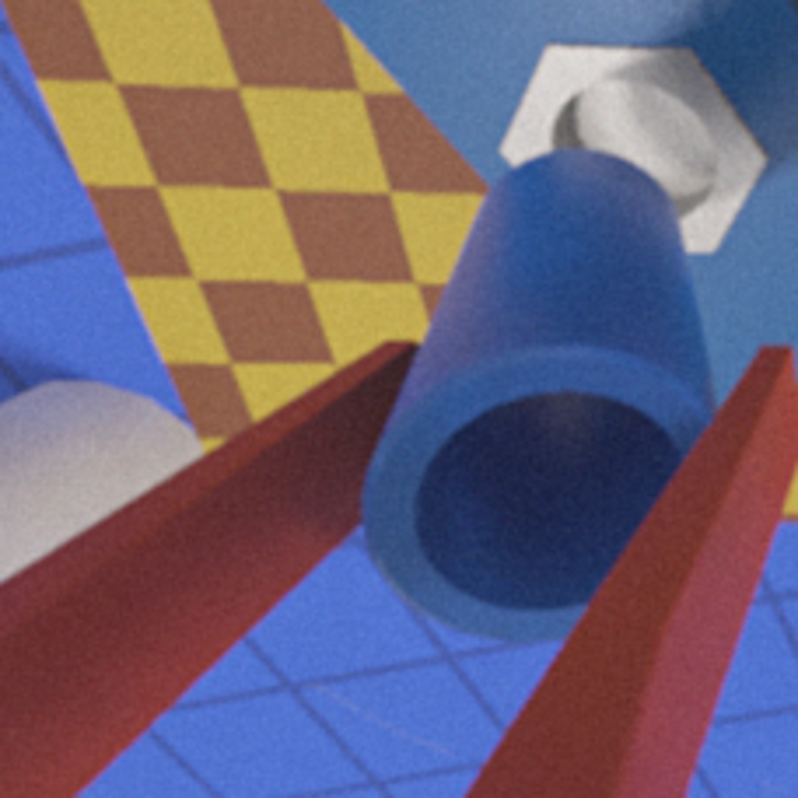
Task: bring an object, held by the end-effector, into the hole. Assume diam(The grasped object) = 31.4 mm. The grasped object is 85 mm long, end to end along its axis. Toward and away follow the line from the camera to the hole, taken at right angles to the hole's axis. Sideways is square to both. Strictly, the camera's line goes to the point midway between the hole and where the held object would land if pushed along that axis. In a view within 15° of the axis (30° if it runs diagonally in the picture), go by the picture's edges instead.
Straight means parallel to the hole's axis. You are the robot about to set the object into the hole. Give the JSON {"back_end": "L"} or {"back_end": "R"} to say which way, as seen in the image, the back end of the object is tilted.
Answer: {"back_end": "R"}

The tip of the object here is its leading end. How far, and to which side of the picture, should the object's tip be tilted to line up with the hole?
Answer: 7.8° to the right
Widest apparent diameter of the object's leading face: 209 px
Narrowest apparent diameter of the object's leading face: 179 px
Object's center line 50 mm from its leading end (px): (570, 357)
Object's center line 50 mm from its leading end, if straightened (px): (437, 445)
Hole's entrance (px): (635, 155)
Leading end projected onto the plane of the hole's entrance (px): (646, 146)

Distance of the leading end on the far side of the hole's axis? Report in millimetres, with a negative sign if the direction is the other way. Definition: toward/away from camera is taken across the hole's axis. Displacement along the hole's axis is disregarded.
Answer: -3

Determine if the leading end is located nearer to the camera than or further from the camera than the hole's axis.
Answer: Nearer

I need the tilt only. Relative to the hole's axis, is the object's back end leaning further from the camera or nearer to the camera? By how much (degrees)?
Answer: Nearer, 22.0°

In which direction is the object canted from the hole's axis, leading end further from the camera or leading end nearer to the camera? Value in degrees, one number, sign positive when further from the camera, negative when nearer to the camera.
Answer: 22.0
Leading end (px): (581, 240)
